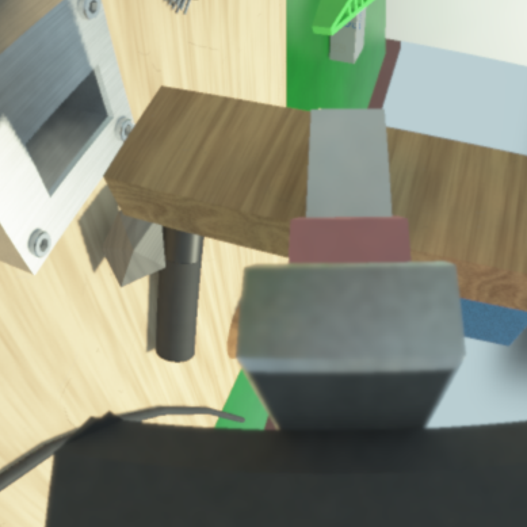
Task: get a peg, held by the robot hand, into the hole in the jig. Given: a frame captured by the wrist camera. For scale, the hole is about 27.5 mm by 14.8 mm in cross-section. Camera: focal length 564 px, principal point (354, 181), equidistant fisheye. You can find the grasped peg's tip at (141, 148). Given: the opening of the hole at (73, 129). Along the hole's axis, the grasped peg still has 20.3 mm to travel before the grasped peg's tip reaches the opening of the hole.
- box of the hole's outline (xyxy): [28, 69, 111, 192]
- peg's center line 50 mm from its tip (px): (366, 197)
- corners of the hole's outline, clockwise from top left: (97, 69), (111, 116), (51, 192), (28, 145)
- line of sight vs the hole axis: 52°
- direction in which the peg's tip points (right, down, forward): [-0.97, -0.20, 0.15]
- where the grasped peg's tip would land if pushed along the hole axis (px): (71, 132)
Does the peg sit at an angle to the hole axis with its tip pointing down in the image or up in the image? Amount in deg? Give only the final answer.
0°
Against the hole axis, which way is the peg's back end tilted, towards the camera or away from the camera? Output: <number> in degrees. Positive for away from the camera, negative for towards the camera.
0
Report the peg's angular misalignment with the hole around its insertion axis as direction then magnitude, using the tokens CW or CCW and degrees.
CCW 6
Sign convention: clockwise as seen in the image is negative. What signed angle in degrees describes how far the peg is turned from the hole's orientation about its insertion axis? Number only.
6
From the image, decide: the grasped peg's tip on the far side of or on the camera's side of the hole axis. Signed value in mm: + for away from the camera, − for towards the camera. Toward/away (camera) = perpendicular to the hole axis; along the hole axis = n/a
-1
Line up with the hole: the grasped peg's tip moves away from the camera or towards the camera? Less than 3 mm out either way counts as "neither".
neither
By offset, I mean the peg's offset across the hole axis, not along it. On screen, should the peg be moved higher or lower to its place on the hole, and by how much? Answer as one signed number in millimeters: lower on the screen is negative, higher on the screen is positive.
+1 mm
